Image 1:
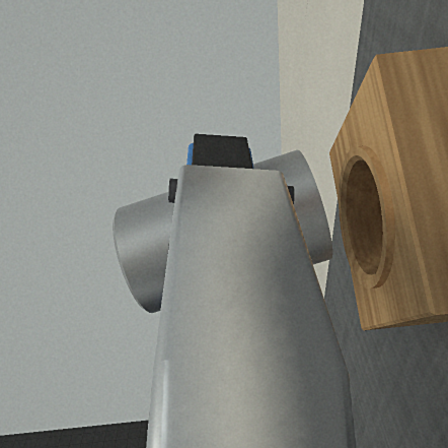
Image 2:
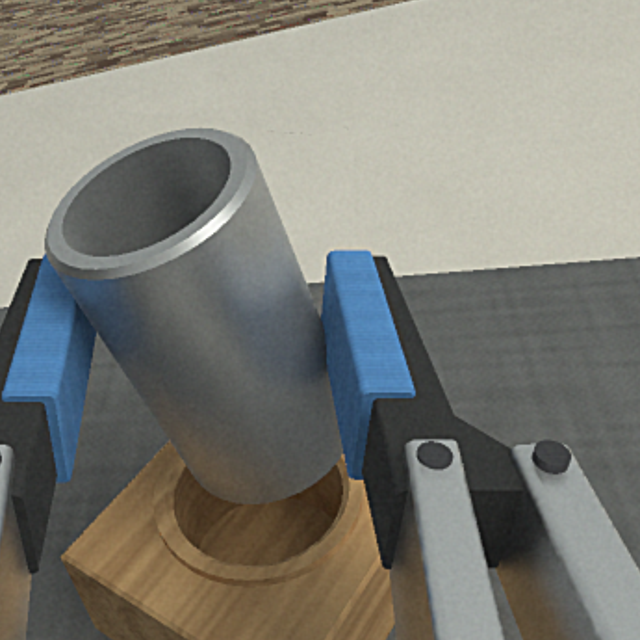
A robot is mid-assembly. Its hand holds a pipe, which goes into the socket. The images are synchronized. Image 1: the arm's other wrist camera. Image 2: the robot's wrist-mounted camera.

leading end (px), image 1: (313, 205)
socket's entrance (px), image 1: (358, 218)
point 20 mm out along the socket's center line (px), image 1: (297, 224)
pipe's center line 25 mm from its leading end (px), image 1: (239, 228)
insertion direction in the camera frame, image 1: [0.99, -0.11, -0.01]
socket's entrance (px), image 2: (256, 486)
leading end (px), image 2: (268, 426)
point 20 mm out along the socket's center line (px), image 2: (242, 423)
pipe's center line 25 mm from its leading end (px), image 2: (226, 347)
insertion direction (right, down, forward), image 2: [0.17, 0.76, 0.63]
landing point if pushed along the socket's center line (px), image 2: (276, 471)
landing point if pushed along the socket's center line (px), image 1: (357, 200)
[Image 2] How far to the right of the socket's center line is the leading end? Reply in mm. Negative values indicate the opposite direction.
+5.0
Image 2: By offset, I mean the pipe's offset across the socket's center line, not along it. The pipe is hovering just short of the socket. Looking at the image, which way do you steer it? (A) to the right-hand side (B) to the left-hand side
B
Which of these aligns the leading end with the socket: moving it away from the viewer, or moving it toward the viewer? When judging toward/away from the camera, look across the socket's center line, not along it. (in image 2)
toward
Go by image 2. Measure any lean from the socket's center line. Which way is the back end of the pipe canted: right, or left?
It's canted left.
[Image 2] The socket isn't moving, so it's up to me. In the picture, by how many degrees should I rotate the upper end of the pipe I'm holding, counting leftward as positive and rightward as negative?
-12°
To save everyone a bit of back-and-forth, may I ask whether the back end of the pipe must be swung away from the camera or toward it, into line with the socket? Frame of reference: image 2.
Away
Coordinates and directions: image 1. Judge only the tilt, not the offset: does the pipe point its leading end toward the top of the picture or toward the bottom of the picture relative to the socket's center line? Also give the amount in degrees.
11 deg up
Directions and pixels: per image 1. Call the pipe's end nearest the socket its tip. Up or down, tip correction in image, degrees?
Down 11°
